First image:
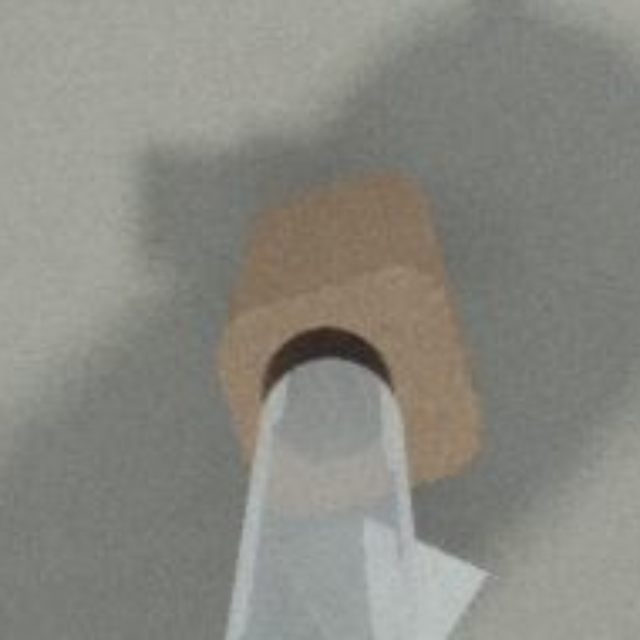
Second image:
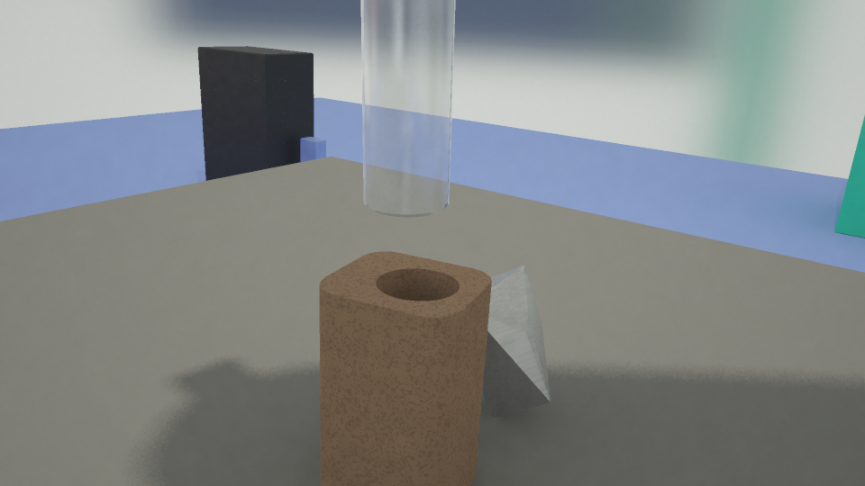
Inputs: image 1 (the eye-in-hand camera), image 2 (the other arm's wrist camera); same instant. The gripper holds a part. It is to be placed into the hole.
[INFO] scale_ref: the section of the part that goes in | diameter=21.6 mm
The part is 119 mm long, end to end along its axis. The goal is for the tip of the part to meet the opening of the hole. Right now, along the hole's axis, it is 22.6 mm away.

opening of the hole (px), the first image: (327,393)
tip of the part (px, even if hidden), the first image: (330,428)
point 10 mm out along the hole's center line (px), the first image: (326,421)
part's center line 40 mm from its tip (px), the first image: (327,571)
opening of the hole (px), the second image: (417,283)
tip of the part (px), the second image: (406,205)
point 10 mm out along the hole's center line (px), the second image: (419,248)
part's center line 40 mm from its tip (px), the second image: (407,41)
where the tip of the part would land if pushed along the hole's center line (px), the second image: (403,287)
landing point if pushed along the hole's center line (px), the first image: (332,366)

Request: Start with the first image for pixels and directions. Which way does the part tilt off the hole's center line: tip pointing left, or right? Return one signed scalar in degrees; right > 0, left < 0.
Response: 0

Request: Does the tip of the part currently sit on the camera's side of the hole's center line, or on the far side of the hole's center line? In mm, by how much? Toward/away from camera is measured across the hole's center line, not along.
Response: camera's side, 4.6 mm

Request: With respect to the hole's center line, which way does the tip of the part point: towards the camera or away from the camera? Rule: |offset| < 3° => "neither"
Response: neither

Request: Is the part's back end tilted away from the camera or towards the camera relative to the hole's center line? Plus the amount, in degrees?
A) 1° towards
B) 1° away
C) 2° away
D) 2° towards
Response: D

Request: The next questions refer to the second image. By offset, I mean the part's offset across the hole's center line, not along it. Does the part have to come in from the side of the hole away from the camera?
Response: No
